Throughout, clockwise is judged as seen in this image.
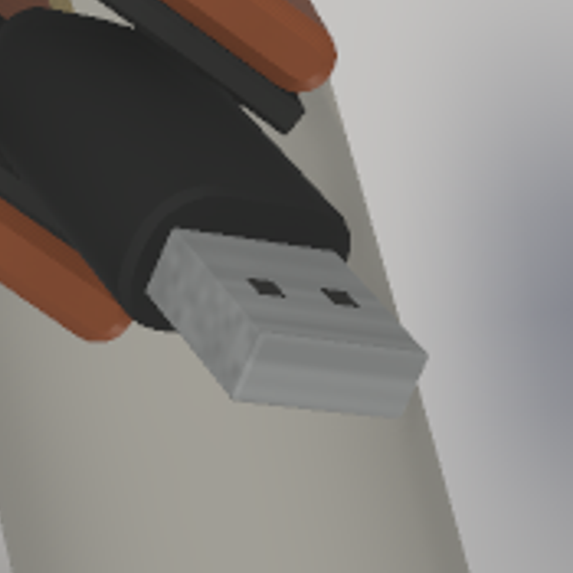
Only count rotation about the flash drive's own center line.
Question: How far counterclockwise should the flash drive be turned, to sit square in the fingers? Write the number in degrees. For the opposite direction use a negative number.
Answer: -17.9
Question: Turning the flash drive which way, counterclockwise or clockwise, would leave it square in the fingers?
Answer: Clockwise
